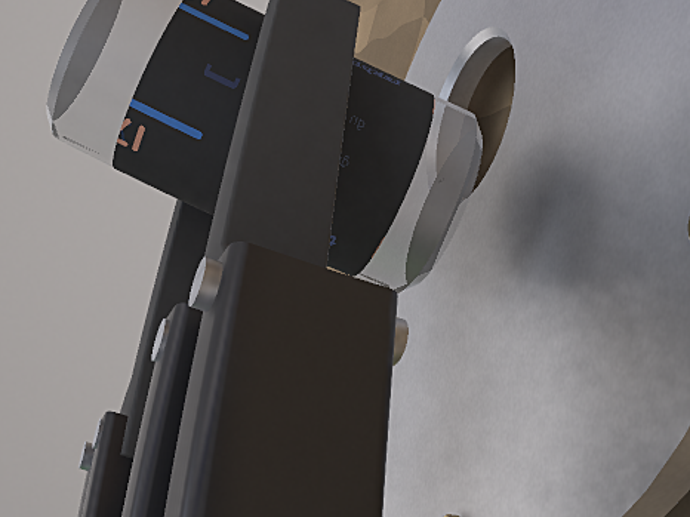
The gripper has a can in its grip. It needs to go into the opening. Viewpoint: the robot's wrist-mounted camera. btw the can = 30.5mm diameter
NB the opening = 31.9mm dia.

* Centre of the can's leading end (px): (442, 207)
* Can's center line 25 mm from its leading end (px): (293, 140)
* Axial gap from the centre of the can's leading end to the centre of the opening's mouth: 10 mm
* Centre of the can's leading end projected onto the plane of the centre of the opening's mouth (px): (498, 221)
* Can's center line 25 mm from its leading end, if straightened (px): (288, 165)
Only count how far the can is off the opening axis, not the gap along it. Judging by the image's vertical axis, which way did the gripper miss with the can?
Down
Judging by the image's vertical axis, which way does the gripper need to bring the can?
Up
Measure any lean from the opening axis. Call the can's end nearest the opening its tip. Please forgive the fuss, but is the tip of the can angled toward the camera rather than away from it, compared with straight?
Yes
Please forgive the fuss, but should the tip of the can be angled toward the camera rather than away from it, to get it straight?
No
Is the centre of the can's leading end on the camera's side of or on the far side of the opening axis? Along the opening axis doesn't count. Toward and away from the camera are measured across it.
Camera's side
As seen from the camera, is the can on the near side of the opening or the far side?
near
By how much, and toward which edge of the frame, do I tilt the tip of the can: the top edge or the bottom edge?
8° toward the top edge
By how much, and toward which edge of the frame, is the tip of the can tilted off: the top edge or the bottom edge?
8° toward the bottom edge
